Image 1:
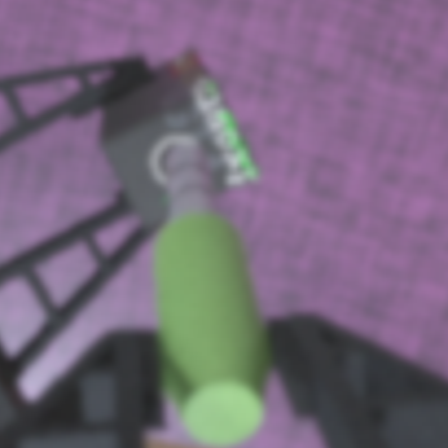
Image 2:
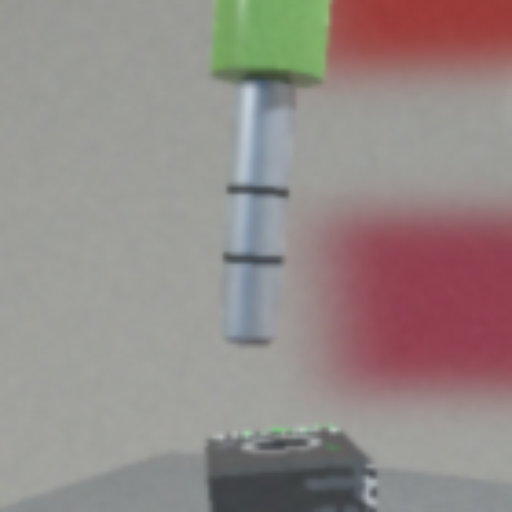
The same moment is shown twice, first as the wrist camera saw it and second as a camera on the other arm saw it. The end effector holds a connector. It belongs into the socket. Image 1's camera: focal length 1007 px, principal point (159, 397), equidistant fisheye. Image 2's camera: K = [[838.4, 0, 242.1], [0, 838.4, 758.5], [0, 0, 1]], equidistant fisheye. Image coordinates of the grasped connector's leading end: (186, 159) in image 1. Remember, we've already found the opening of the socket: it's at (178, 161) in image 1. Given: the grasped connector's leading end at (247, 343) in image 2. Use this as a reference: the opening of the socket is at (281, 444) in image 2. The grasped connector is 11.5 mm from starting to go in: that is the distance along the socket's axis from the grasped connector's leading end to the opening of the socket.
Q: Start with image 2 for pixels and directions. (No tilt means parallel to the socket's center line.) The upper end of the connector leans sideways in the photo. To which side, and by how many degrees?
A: Right, 9°
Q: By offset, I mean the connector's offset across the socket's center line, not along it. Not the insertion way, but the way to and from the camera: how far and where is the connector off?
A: 1.5 mm too far from the camera
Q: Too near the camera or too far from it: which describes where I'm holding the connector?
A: Too far from it.
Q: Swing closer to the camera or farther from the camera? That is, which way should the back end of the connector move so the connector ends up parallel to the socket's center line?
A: farther
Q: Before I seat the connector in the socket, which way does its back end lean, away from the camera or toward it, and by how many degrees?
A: Toward the camera, by 4 degrees.
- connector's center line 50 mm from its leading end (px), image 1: (212, 342)
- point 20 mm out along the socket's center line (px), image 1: (187, 194)
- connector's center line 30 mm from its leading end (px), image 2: (266, 77)
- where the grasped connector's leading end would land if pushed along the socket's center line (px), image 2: (256, 443)
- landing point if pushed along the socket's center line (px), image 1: (181, 143)
